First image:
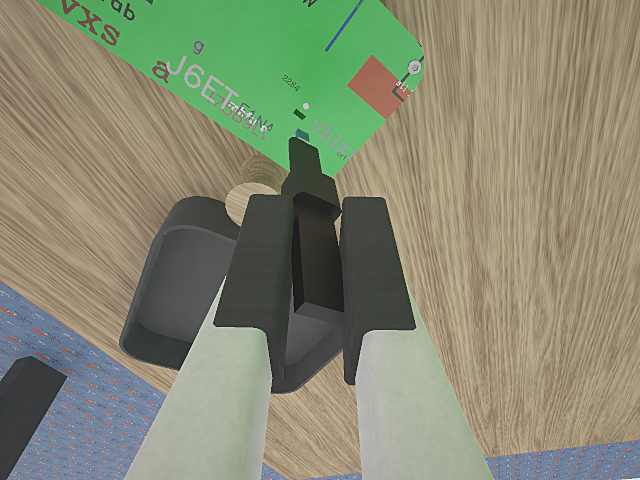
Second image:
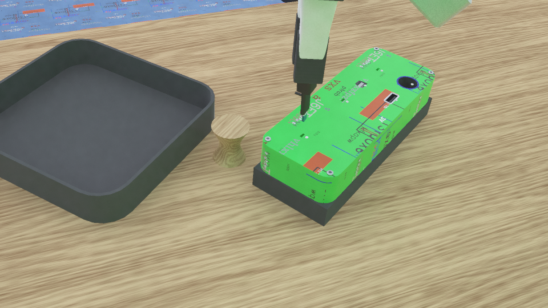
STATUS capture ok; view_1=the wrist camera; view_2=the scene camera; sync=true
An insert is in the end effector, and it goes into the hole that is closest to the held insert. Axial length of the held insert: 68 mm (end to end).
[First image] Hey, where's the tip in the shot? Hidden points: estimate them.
(301, 132)
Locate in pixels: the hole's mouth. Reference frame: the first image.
(299, 114)
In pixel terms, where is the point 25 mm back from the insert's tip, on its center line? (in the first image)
(307, 176)
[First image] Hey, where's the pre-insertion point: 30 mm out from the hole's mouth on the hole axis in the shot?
(294, 153)
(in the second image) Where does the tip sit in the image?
(304, 120)
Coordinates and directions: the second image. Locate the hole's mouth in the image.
(302, 135)
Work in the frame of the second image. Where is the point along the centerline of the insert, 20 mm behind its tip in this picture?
(305, 98)
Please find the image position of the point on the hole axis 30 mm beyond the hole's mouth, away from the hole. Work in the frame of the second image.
(307, 101)
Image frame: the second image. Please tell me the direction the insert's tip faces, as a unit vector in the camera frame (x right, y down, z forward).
[-0.02, 0.67, 0.74]
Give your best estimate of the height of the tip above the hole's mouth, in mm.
15 mm
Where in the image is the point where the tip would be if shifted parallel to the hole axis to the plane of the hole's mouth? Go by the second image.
(301, 136)
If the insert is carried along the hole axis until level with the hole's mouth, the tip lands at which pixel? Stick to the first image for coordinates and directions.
(303, 115)
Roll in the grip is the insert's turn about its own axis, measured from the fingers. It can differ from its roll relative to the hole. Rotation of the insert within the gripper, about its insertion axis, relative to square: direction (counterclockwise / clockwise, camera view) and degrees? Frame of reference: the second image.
clockwise, 30°
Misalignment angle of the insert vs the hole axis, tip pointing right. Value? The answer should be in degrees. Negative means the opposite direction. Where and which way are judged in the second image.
3
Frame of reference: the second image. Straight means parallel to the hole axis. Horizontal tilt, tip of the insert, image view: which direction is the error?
Right
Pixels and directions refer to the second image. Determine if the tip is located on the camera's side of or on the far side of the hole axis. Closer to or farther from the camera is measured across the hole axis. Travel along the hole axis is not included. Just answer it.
Camera's side
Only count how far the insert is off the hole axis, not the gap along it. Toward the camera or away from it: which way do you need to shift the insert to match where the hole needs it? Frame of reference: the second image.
Away
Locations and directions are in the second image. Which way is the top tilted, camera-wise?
Toward the camera.
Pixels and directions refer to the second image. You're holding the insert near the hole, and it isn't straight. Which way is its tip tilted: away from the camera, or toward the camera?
away
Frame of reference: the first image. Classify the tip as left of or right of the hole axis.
Right
